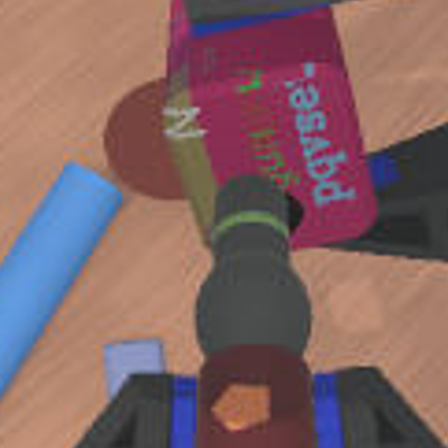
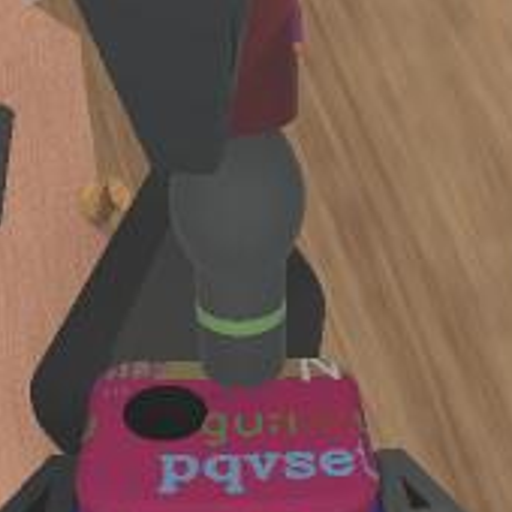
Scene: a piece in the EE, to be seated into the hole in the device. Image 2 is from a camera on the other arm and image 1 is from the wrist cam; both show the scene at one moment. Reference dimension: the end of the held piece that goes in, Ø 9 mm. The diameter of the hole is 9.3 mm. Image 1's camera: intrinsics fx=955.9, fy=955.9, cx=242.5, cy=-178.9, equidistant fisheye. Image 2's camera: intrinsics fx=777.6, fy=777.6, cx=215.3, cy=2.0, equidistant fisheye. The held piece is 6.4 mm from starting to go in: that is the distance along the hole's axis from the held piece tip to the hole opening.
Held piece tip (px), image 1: [250, 199]
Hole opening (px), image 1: [269, 215]
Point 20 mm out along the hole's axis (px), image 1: [278, 319]
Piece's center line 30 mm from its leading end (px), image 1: [254, 385]
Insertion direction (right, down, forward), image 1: [-0.03, -0.28, 0.96]
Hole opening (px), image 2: [165, 412]
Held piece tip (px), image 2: [242, 363]
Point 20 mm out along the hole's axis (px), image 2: [154, 266]
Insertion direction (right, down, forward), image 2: [0.02, 0.97, 0.25]
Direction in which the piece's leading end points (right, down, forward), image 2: [0.04, 0.97, 0.23]
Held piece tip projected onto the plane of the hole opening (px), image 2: [242, 405]
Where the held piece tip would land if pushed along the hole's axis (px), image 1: [248, 169]
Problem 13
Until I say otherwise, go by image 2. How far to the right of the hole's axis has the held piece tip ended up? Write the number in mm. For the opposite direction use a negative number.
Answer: 8.6
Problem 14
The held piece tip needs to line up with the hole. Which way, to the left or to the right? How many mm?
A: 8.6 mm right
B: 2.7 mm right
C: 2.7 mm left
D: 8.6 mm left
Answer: D
